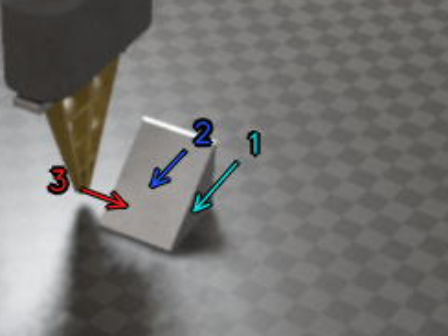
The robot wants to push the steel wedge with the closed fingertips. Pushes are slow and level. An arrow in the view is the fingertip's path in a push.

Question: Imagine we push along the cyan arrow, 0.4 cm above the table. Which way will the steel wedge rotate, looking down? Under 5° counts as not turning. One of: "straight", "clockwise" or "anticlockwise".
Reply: clockwise
